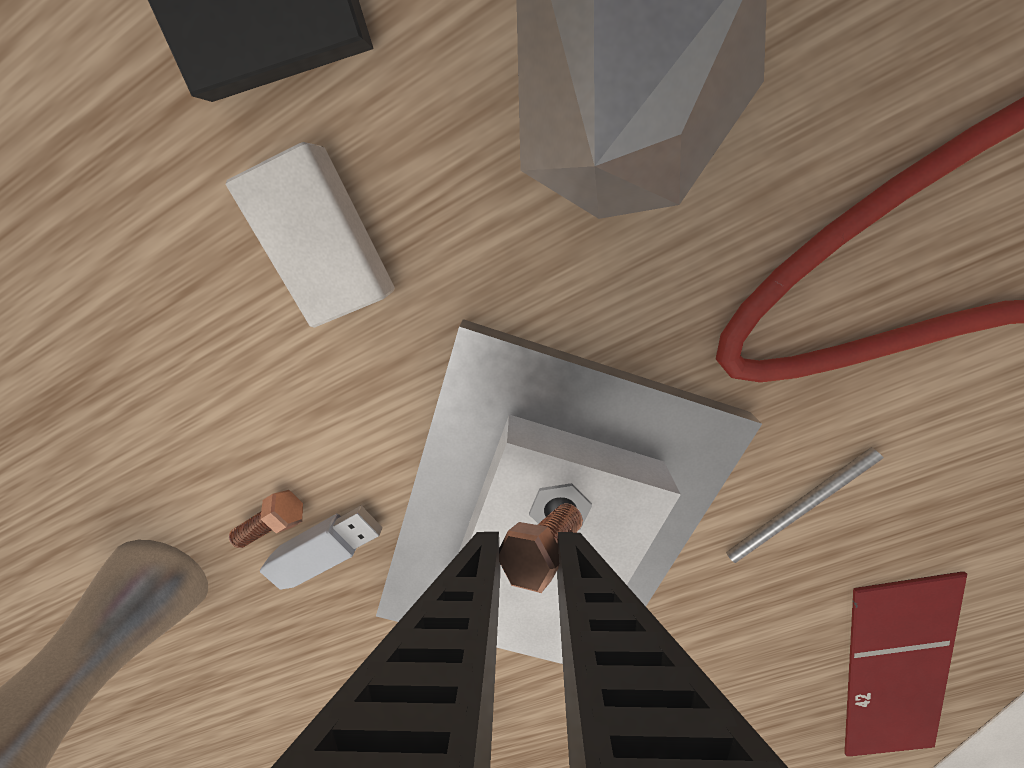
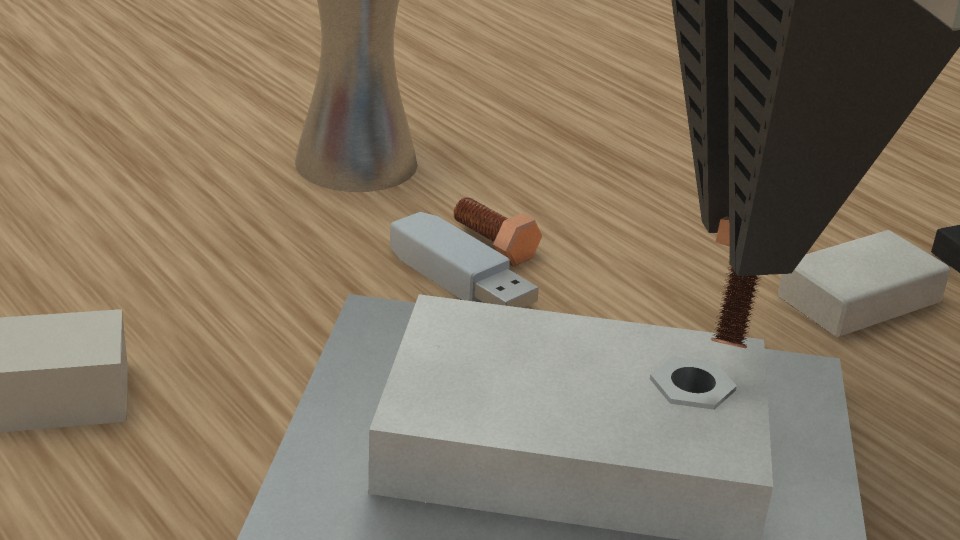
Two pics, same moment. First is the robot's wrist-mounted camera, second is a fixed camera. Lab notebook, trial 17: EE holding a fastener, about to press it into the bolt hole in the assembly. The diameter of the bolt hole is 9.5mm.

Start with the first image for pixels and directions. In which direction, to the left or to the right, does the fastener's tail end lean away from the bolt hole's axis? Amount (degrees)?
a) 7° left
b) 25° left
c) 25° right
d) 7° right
b

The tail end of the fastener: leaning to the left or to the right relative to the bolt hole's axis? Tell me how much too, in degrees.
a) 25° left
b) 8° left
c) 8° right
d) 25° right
a

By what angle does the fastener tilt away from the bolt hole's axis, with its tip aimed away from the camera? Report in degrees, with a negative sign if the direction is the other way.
20

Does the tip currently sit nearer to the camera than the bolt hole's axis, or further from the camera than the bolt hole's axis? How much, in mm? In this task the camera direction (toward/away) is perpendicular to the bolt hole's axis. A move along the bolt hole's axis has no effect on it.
nearer, 6 mm

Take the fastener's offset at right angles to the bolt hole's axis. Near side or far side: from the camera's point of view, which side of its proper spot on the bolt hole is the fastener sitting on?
Near side

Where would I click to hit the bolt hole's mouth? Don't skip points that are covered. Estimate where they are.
(560, 510)

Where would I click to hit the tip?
(568, 517)

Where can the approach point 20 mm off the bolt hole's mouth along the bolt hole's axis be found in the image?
(566, 564)

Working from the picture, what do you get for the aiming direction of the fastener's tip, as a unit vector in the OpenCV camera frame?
[0.49, -0.11, 0.87]

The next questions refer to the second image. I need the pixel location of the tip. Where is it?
(728, 344)

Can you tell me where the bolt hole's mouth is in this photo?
(693, 379)

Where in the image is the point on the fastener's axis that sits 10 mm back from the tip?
(738, 297)

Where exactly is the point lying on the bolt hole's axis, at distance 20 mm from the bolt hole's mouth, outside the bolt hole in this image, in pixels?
(707, 300)

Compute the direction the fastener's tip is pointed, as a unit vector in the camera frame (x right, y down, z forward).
[-0.22, 0.98, 0.01]

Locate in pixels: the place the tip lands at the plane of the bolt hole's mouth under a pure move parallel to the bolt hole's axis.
(721, 382)

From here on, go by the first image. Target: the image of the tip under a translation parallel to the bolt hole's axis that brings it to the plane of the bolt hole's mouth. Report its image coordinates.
(565, 494)
